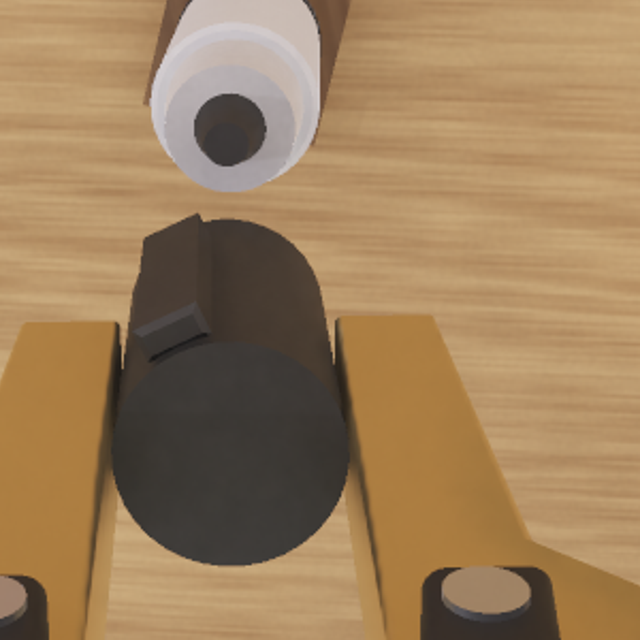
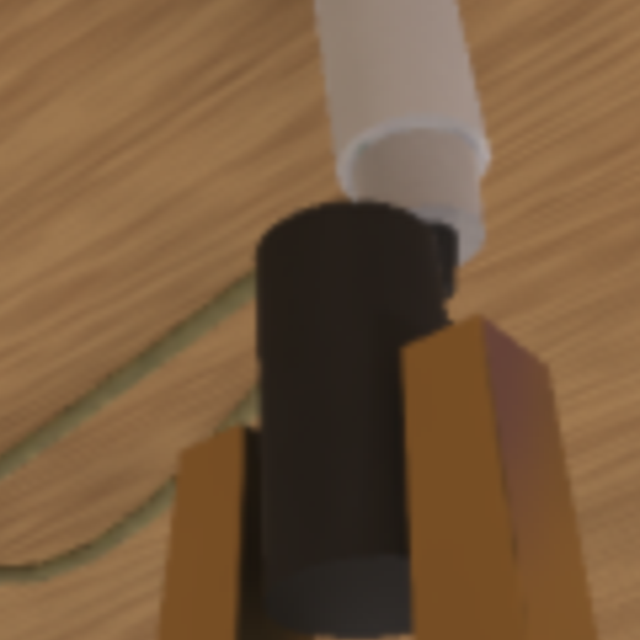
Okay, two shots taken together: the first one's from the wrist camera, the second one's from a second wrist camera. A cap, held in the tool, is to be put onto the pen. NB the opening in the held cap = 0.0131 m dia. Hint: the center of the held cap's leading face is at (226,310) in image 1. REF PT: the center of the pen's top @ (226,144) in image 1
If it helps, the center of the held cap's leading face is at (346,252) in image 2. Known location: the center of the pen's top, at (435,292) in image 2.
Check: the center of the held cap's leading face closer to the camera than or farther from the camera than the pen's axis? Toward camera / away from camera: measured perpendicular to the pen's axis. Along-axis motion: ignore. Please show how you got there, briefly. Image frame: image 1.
Image 1: leading end at (226,310), pen at (226,144)
Image 2: leading end at (346,252), pen at (435,292)
Let g be the gap along the axis, d the offset away from image 1's camera, and s the offset to the right in image 1
s ≈ 2.5 mm
In image 1 it looks 13.5 mm out along the axis: 0.23 g + 0.97 d - 0.03 s = 13.5
In image 2 it looks -4.7 mm out along the axis: 0.83 g - 0.52 d + 0.19 s = -4.7
Solving: g = 2.2 mm, d = 13.5 mm
Answer: farther

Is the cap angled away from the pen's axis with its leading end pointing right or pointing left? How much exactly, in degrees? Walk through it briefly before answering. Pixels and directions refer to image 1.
Leading end at (226,310)
30 mm back along its center line: (230,451)
If it were straight, that would be at (204,451)
The difference has a component of 24.8 px right
At about 14.86 px/mm, that's 24.8 / 14.86 = 1.7 mm
Its rear end leans asin(1.7 / 30) = 3° that way, so its leading end points left
Answer: 3 deg left

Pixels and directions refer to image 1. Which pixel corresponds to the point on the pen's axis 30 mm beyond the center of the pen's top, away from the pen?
(204,246)

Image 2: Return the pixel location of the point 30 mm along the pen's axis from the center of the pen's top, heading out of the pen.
(490,602)

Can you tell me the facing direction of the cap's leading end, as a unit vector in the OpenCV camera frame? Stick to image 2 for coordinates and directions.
[-0.05, -0.77, 0.64]

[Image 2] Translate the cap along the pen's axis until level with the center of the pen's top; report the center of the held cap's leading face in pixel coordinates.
(344,231)

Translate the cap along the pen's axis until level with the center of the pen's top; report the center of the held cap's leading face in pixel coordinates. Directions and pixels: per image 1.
(228,302)

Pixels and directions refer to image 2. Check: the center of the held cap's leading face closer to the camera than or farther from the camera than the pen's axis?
closer
